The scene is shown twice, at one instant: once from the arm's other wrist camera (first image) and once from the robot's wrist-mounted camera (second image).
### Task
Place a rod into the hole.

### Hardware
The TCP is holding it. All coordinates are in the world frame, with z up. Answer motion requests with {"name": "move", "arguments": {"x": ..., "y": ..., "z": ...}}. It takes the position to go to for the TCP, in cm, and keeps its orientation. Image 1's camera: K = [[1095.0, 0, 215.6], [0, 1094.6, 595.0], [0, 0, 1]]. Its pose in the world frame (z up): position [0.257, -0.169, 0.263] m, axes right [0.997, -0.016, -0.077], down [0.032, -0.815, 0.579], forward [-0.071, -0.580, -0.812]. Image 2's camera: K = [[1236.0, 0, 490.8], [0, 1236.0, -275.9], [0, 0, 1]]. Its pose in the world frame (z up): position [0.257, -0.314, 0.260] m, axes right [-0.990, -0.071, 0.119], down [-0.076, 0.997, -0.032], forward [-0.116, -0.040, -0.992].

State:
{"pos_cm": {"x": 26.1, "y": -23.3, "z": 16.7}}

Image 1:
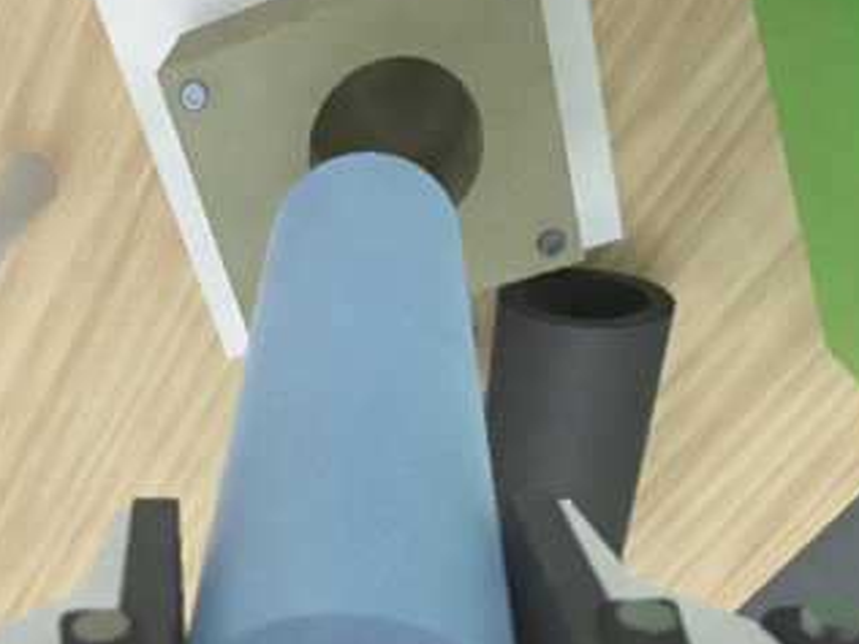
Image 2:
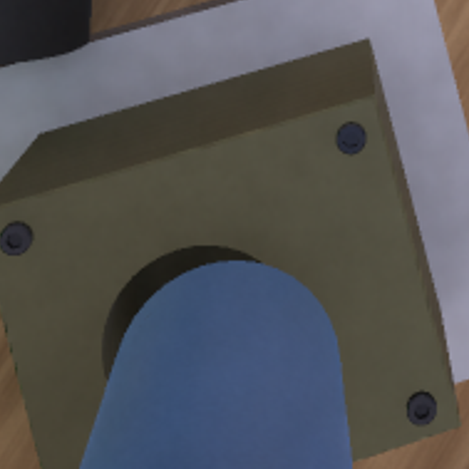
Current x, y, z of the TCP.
{"x": 26.1, "y": -23.3, "z": 16.7}

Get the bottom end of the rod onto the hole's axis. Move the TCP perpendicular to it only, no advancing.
{"name": "move", "arguments": {"x": 26.7, "y": -22.4, "z": 16.7}}

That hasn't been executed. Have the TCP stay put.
{"name": "move", "arguments": {"x": 26.1, "y": -23.3, "z": 16.7}}
